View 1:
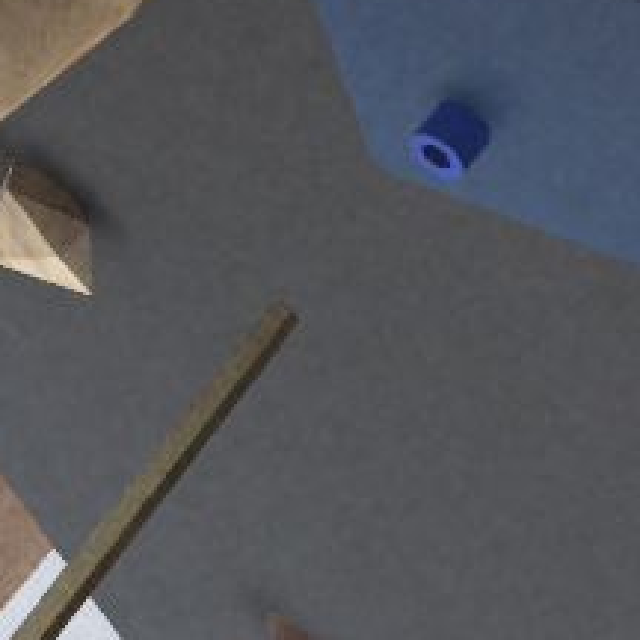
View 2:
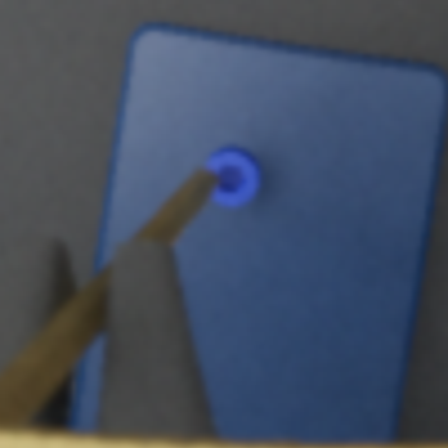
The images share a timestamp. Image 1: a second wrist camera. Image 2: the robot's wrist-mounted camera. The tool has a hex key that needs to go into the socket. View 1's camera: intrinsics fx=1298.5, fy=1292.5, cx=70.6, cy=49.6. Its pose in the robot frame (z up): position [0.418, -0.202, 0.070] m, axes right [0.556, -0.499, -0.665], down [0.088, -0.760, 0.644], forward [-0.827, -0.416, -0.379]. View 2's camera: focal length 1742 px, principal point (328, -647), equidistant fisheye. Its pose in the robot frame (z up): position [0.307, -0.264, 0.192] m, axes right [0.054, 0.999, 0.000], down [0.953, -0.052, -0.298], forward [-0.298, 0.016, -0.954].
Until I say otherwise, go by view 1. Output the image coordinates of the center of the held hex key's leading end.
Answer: (286, 310)
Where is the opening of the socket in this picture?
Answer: (435, 156)
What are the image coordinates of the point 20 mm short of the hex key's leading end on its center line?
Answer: (147, 490)
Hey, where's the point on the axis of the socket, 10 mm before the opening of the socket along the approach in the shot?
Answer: (373, 232)
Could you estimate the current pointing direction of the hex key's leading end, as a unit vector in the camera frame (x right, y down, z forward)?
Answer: [0.64, -0.69, 0.34]
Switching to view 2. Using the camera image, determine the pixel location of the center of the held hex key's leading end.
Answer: (205, 181)
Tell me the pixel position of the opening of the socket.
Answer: (230, 179)
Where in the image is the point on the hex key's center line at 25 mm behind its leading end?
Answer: (163, 229)
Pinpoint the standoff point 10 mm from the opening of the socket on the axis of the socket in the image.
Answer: (224, 195)
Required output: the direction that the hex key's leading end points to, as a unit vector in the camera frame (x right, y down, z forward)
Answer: [0.06, 0.31, 0.95]
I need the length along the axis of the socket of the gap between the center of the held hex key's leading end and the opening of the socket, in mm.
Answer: 19.9 mm
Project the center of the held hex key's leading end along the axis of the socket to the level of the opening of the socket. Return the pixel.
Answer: (218, 149)
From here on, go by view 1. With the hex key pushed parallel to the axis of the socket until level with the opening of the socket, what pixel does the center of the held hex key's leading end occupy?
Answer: (413, 159)
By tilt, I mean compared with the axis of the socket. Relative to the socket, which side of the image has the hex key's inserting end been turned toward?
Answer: Left
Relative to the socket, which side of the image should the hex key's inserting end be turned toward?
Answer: Right
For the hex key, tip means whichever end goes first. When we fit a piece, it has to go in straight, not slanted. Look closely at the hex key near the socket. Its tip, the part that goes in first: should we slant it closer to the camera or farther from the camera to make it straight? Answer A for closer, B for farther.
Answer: B
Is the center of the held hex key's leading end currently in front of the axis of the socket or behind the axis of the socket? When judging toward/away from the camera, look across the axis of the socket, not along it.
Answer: Behind
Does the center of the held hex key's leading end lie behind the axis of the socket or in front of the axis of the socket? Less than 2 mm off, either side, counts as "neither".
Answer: Behind
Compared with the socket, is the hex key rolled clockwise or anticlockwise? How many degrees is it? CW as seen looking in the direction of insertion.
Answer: Hard to tell from this view: somewhere between 13° clockwise and 24° anticlockwise. A closer look or another angle would help.
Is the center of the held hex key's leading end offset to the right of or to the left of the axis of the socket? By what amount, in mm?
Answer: Left, 1.4 mm
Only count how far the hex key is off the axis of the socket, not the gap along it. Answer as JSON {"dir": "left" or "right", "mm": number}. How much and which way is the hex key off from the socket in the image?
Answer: {"dir": "left", "mm": 1.4}
